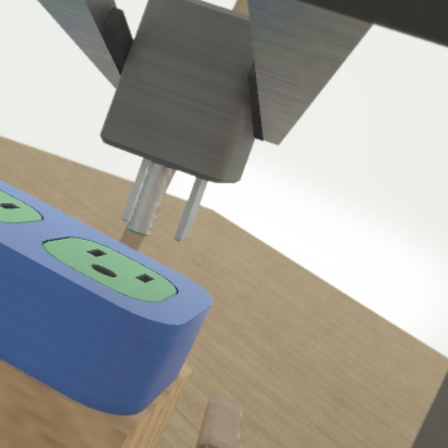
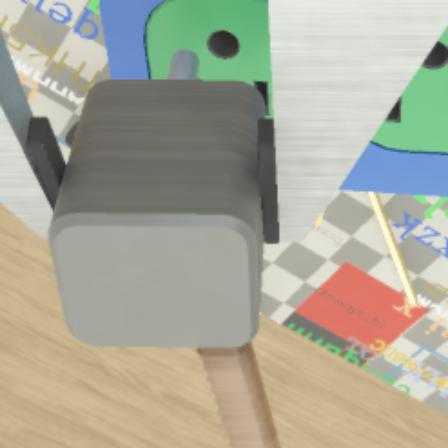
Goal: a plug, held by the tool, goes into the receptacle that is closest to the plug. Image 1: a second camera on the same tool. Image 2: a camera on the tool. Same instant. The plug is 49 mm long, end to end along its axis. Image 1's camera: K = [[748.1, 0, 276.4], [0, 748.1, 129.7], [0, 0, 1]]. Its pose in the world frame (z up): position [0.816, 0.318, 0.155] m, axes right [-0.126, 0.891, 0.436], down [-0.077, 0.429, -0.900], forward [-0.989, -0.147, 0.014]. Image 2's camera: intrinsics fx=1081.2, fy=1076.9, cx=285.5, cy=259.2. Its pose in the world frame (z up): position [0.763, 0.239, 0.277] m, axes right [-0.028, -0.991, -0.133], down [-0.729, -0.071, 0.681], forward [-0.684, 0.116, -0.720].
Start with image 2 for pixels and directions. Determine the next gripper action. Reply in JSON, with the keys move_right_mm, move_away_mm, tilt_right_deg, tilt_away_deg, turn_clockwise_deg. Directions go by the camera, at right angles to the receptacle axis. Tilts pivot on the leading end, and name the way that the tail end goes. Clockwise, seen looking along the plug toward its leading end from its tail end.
{"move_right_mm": 5.3, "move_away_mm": 2.2, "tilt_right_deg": -6, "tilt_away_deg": 3, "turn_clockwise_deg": -1}
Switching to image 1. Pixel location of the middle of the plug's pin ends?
[147, 231]
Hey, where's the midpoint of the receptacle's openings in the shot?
[113, 267]
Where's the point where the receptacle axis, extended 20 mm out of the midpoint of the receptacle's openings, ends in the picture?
[152, 186]
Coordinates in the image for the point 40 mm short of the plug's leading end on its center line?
[209, 56]
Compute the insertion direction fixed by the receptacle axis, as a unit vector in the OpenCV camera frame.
[-0.44, 0.90, -0.01]
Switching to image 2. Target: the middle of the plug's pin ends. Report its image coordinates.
[188, 89]
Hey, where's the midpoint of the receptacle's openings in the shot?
[225, 72]
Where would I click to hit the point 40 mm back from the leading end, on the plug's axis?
[163, 245]
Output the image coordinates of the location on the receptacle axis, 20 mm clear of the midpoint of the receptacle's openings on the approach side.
[205, 139]
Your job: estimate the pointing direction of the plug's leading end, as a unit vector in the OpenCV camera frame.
[0.02, -0.68, 0.73]
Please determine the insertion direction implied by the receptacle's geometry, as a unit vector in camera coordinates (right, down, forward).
[0.13, -0.68, 0.72]
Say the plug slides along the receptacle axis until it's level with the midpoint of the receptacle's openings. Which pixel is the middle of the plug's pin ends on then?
[200, 53]
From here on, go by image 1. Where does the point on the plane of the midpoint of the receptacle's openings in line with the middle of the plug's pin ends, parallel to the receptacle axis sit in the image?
[124, 278]
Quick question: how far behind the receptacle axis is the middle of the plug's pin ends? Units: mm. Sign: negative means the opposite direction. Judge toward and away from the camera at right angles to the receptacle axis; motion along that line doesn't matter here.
-4.8
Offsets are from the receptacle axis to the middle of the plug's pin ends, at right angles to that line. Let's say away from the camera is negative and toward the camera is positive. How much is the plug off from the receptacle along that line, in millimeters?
+4.8 mm
